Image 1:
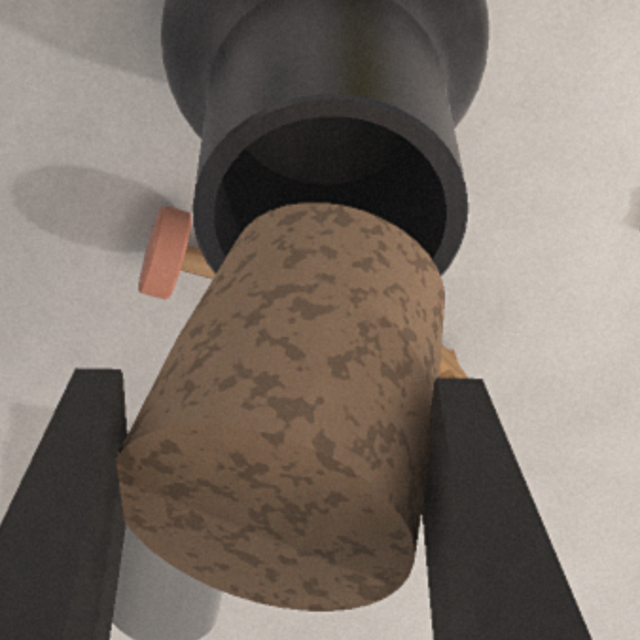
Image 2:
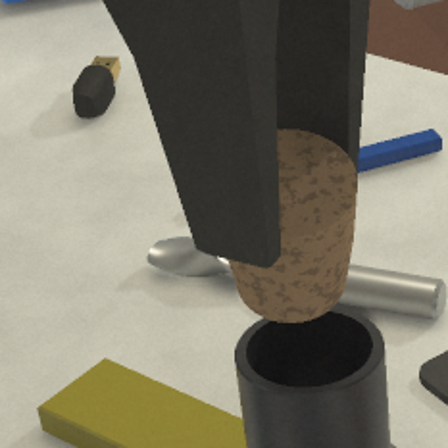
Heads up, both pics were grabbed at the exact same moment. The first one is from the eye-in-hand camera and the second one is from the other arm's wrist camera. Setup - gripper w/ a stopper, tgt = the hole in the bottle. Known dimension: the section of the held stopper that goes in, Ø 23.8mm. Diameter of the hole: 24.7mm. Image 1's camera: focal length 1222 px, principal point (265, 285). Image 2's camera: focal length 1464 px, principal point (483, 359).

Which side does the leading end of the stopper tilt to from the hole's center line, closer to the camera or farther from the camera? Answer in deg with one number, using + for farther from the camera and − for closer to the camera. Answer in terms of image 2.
17

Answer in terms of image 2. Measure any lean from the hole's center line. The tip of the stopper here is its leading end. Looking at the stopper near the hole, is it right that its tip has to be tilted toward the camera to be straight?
Yes

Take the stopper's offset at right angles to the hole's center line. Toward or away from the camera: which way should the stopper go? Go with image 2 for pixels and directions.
Toward the camera

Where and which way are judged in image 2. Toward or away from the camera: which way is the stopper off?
Away from the camera

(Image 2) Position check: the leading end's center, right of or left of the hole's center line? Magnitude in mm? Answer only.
2.1 mm left

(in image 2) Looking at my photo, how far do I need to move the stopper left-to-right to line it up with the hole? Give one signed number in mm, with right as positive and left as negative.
+2.1 mm

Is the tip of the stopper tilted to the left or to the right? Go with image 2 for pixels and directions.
The tip is tilted to the left.
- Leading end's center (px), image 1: (336, 285)
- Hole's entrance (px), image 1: (329, 219)
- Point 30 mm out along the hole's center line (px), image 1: (336, 410)
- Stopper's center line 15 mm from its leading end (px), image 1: (296, 407)
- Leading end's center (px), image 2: (291, 279)
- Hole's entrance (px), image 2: (309, 347)
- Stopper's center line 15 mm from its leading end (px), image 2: (288, 227)
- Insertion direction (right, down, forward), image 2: [0.01, 0.79, 0.62]
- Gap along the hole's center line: 15.4 mm
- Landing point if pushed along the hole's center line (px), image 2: (298, 343)
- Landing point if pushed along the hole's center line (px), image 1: (333, 198)

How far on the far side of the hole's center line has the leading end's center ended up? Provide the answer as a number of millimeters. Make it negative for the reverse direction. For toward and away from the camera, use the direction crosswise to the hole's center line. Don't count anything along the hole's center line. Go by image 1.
-2.6

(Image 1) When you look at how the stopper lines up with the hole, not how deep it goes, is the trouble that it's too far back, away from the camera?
No
